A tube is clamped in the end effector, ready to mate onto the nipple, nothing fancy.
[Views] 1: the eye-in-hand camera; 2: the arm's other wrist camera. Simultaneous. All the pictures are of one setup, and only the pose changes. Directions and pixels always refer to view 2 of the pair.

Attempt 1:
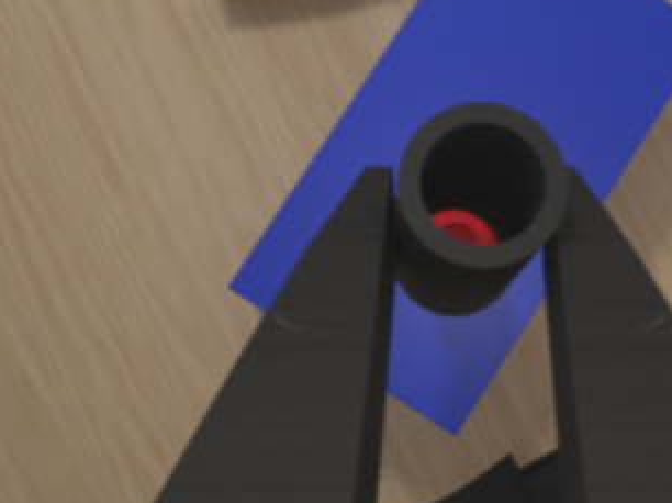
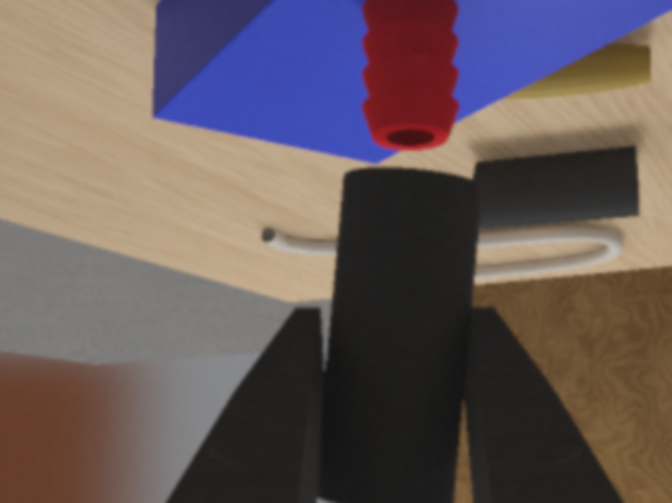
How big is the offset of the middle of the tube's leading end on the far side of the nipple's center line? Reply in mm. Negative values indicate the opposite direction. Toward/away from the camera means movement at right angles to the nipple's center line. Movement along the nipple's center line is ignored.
-2.2
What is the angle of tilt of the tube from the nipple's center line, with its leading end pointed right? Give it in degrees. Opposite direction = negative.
5
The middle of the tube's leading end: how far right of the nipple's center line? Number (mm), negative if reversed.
0.3
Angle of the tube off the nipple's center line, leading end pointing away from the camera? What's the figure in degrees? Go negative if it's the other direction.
-8
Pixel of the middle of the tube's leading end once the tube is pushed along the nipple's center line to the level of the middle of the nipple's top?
(413, 132)
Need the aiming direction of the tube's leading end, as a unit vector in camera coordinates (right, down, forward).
[0.09, -1.00, -0.01]

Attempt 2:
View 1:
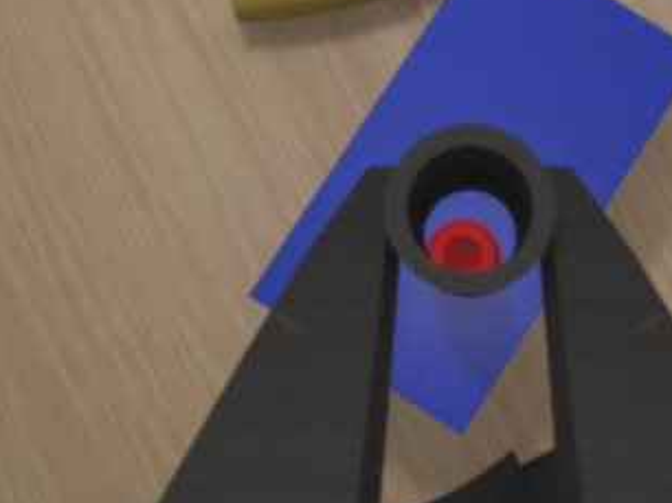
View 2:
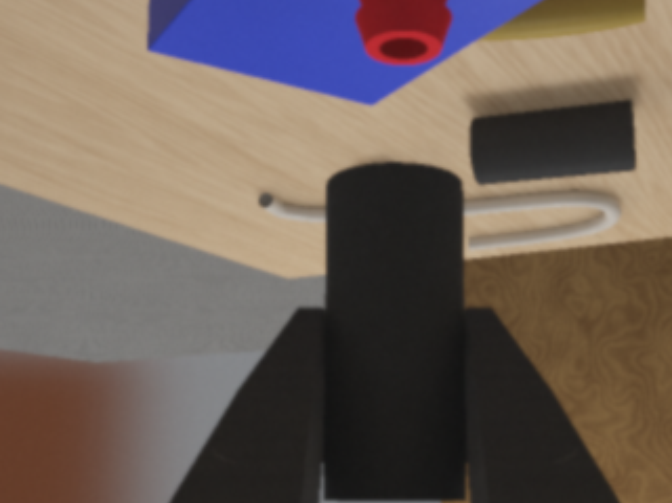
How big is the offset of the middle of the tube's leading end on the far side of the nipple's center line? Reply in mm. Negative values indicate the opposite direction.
2.1
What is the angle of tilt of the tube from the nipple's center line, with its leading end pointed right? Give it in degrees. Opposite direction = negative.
0
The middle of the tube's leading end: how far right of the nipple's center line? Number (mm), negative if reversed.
-1.2
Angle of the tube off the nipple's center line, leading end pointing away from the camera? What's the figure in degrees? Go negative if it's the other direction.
0
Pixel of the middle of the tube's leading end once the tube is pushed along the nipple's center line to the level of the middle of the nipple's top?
(394, 55)
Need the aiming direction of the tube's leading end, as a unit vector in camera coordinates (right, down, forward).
[0.00, -0.99, 0.13]

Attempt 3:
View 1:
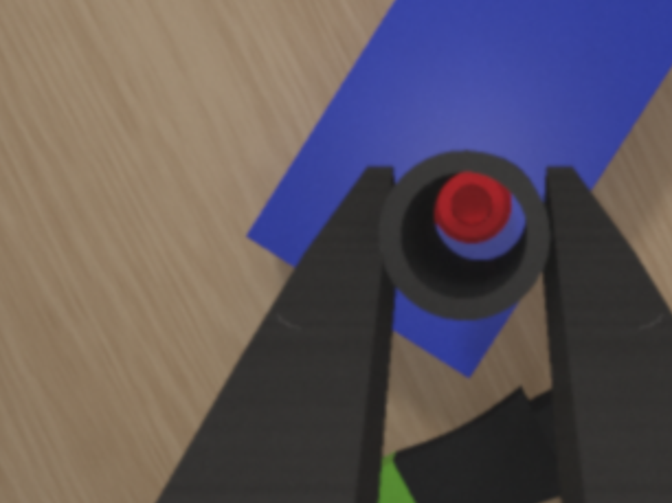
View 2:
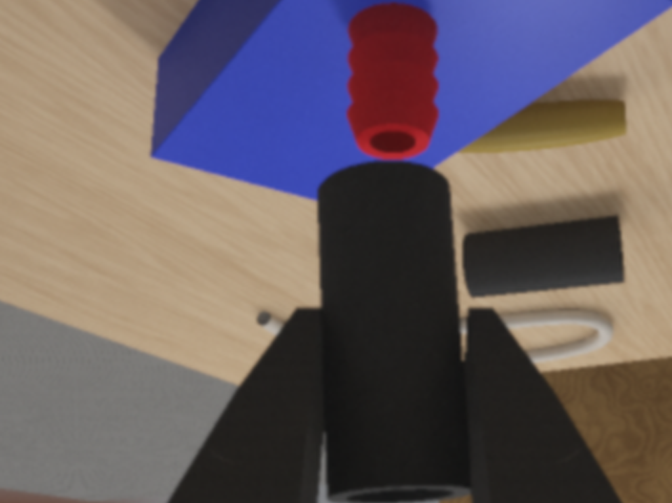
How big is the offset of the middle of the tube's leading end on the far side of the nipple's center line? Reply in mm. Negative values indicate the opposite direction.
-1.1
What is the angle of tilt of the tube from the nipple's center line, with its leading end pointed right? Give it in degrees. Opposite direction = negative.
-3
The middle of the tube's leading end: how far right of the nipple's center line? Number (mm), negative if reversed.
-1.3
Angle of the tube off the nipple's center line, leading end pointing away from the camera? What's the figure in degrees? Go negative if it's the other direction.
0
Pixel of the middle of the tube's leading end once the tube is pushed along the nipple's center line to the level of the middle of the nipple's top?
(383, 138)
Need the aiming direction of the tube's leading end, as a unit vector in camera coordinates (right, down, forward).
[-0.05, -0.96, 0.27]

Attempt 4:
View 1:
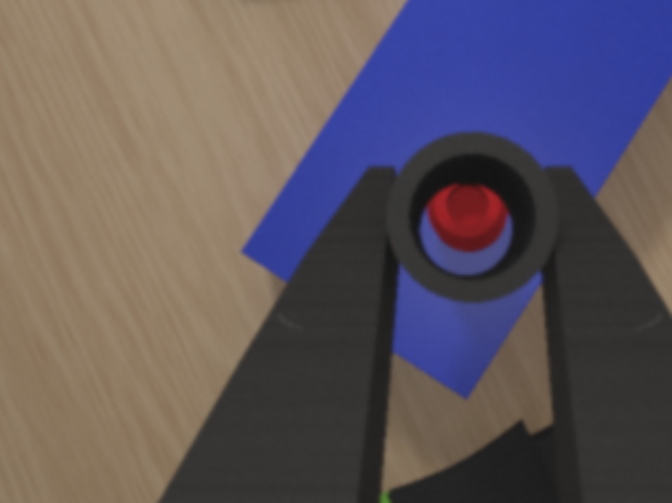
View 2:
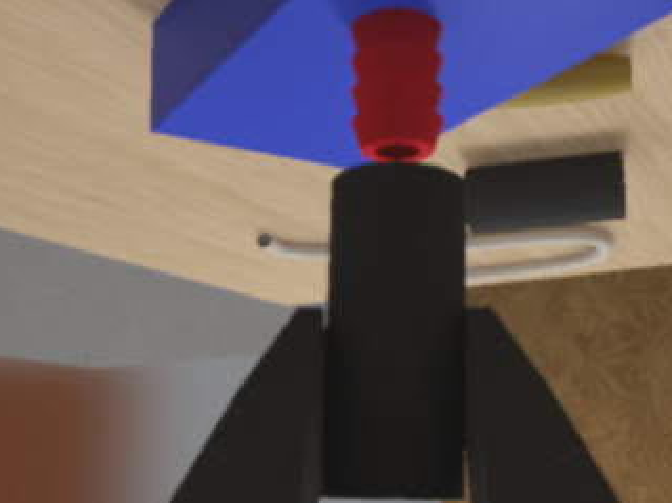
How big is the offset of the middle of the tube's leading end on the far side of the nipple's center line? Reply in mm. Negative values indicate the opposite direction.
-4.5
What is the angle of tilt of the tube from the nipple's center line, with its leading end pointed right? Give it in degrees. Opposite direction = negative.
2
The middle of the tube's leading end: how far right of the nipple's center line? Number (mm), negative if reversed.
0.1
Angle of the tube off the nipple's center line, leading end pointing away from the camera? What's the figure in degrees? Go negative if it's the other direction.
3
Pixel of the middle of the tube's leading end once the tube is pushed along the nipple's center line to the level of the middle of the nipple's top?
(398, 141)
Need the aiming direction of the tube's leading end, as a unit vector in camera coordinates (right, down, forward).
[0.02, -0.98, 0.17]

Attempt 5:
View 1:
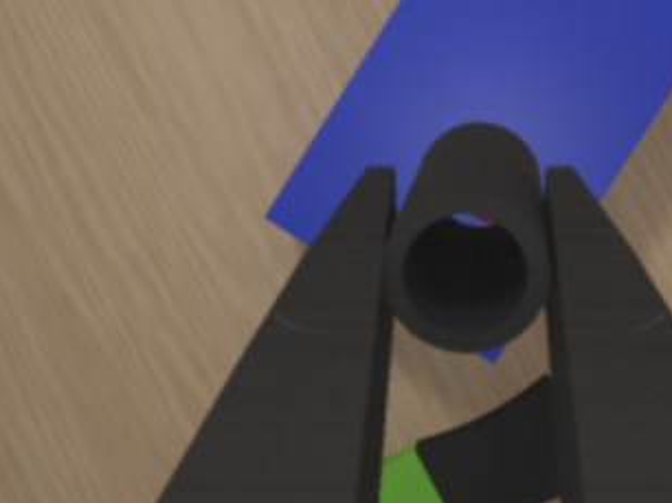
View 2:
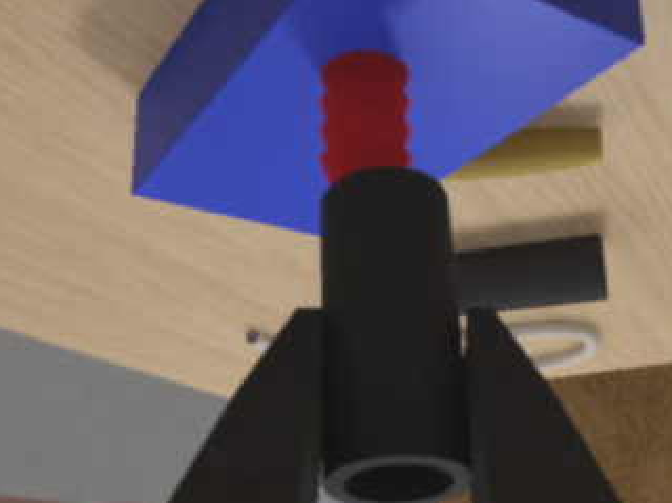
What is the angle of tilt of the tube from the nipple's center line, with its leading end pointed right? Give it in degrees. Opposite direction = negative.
-1
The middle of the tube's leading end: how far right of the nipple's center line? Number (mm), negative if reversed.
2.7
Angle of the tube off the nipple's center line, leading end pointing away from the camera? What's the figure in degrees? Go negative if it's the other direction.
13
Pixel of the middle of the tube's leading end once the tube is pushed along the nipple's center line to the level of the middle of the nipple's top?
(384, 186)
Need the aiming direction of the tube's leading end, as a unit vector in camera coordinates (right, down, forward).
[-0.05, -0.88, 0.47]
